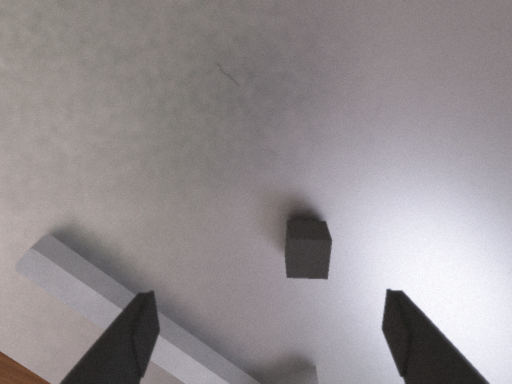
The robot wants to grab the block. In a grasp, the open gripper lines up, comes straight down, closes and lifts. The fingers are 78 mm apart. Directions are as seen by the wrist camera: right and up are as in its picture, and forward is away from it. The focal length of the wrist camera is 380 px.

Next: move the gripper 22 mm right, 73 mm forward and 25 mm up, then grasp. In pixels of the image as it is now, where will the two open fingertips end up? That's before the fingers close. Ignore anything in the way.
(234, 222) and (379, 220)

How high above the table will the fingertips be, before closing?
8 mm

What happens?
It's held firmly, and lifts cleanly.
